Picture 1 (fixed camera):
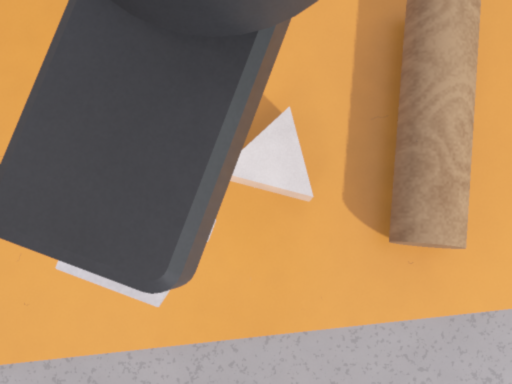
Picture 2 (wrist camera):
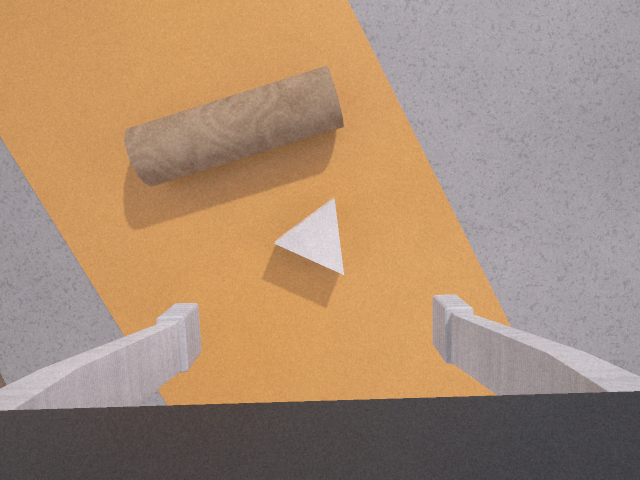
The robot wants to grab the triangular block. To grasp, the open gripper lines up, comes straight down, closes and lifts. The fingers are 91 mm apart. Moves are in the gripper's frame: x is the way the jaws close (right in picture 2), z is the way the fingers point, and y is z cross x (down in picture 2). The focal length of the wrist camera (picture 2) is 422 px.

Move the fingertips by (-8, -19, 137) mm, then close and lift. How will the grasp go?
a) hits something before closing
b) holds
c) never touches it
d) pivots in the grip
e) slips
b

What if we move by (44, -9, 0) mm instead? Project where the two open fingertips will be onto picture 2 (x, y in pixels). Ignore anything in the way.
(310, 301) and (545, 294)

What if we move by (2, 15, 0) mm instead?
(208, 364) and (437, 357)

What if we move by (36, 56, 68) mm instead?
(304, 381) and (464, 376)

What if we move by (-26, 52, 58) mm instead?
(190, 384) and (356, 379)

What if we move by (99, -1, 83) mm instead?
(408, 273) and (564, 268)

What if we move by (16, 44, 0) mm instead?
(247, 431) and (471, 424)

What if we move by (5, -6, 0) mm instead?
(211, 313) and (444, 305)

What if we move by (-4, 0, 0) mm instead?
(189, 328) and (420, 320)
